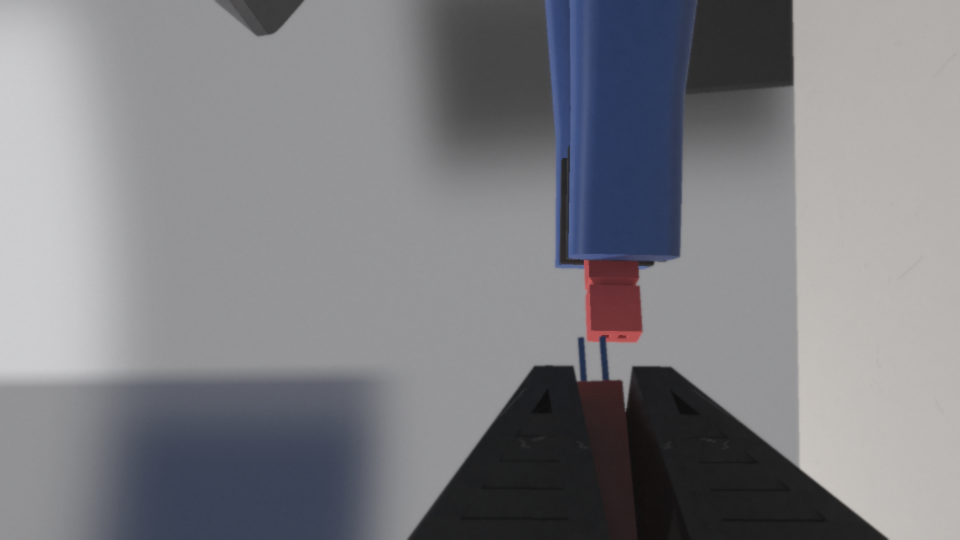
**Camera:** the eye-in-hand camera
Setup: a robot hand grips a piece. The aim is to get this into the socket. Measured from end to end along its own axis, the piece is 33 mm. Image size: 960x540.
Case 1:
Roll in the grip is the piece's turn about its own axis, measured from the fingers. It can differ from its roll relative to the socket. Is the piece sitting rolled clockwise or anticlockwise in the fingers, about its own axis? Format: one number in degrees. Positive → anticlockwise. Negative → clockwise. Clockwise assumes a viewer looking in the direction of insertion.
6
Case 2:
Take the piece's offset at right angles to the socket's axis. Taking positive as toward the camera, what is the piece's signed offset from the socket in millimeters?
+21.5 mm
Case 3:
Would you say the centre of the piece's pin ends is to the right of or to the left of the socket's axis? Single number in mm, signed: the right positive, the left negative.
-2.9
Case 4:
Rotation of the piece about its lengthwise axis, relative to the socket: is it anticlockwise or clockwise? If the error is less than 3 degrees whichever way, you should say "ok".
anticlockwise
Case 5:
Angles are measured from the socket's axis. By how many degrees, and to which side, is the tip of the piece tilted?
2° to the left
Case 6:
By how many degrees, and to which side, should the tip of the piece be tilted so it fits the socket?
2° to the right
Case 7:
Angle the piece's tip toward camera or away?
toward
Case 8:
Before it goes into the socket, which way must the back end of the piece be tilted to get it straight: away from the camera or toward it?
The back end must be tilted 8° away from the camera.
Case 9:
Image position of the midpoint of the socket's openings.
(614, 336)
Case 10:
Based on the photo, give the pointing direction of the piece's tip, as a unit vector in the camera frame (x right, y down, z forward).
[0.00, -0.85, 0.52]
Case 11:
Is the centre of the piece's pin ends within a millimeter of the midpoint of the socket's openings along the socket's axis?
no
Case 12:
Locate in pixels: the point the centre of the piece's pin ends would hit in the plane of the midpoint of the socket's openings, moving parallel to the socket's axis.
(589, 280)
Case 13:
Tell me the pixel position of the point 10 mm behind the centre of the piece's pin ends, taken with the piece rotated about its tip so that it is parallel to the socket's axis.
(594, 421)
